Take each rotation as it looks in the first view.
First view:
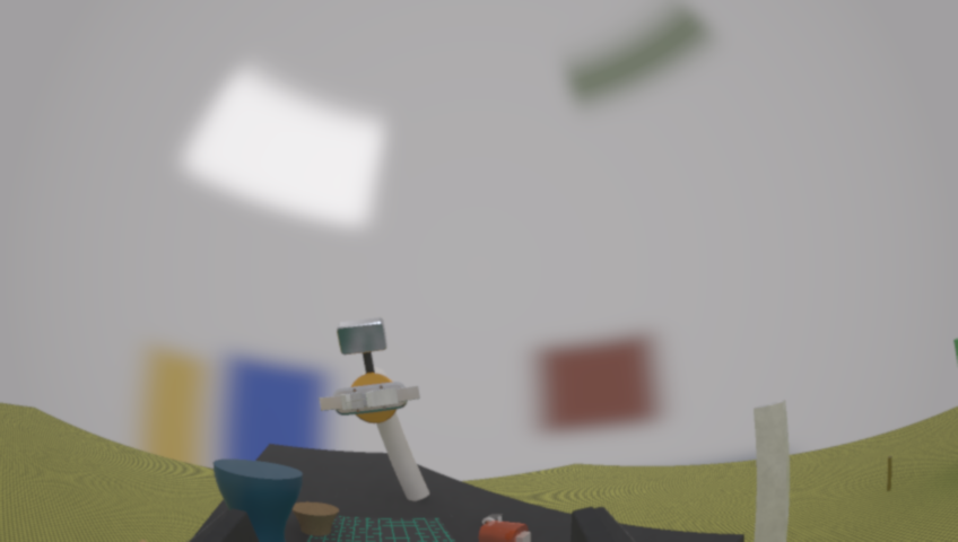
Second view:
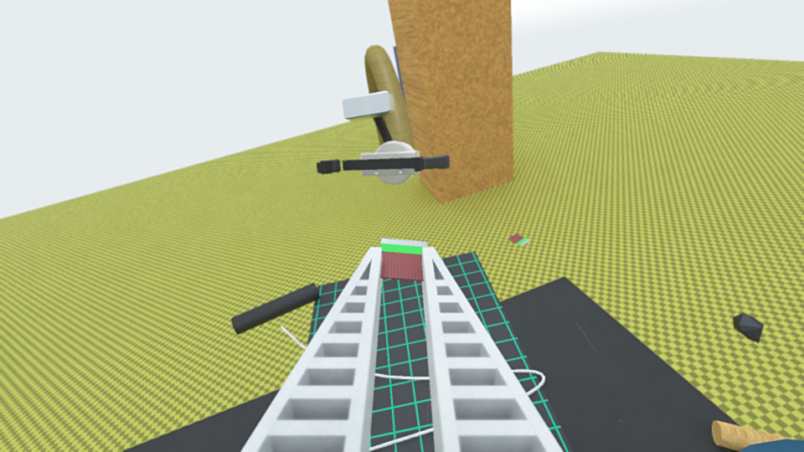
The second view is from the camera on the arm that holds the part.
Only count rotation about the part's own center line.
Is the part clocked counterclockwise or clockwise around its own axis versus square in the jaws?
counterclockwise
